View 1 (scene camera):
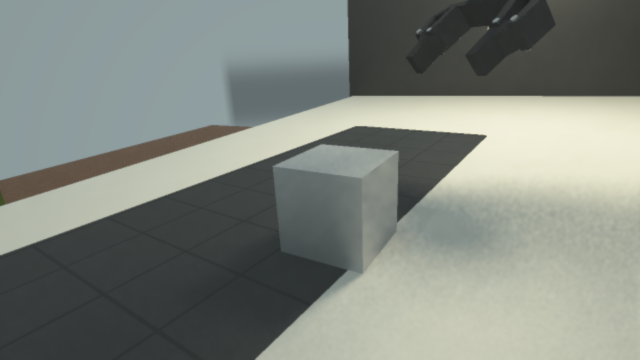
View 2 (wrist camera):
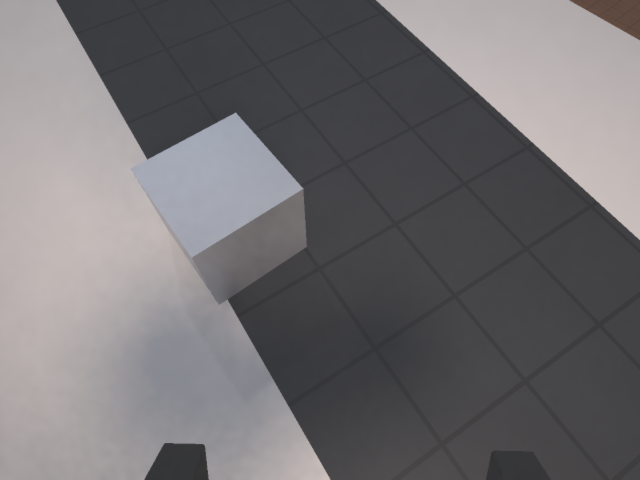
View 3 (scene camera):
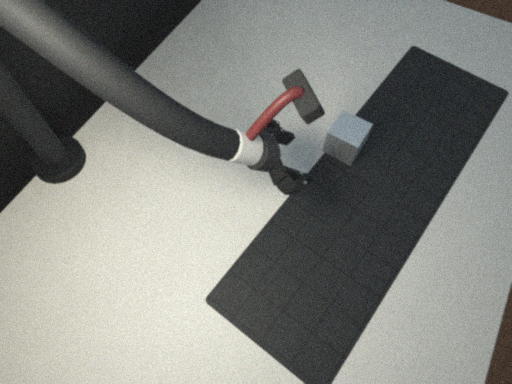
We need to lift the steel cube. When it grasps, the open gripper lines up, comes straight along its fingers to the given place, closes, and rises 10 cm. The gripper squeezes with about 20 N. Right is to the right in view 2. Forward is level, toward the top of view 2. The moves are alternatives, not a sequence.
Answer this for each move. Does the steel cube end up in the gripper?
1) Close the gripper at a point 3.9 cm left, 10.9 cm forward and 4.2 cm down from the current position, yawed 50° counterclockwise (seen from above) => No.
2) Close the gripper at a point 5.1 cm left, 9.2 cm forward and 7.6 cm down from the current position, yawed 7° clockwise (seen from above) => No.
